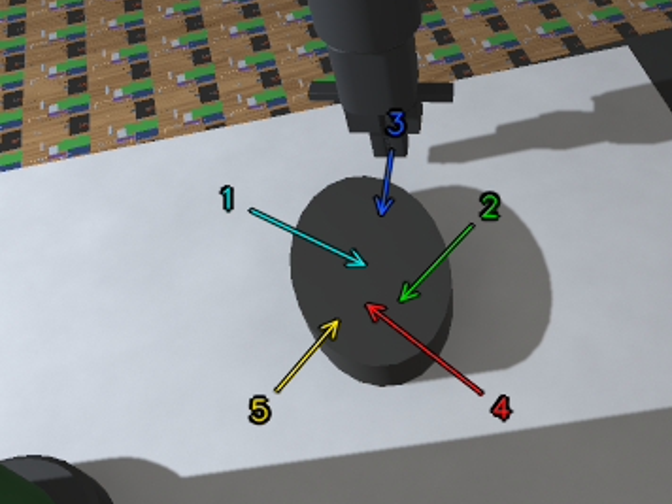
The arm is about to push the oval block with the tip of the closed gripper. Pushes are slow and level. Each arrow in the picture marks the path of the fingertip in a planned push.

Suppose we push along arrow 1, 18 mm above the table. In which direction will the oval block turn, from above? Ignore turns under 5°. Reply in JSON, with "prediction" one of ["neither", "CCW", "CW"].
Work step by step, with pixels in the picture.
The push goes from [251, 210] to [363, 264].
In the picture, it goes mostly right.
The center of mass is at [372, 273]. Projected to the push's height, it's at [370, 267].
The push's line passes through the center of mass.
Pushing right, through the center of mass, slides it with almost no turn.
Answer: {"prediction": "neither"}
